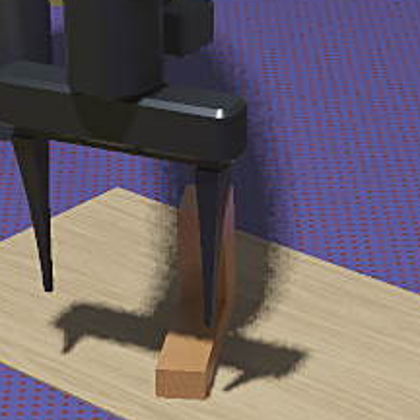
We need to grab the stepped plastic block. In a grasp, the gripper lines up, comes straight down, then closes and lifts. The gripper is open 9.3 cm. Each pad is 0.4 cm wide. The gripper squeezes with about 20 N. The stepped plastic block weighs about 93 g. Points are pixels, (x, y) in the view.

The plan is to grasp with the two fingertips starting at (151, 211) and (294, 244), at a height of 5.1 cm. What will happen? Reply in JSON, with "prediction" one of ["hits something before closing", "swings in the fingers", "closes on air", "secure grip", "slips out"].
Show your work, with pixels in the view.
Way in: clear.
The fingers overlap it by 2.0 cm from their tips.
Width at the pads: 3.1 cm
Once gripped, the pads press on it about 15° from head-on.
Weight: about 93 g
Center of mass: (201, 287), 3.0 cm horizontally from the middle of where it's gripped
The pads can hold that.
Answer: {"prediction": "secure grip"}
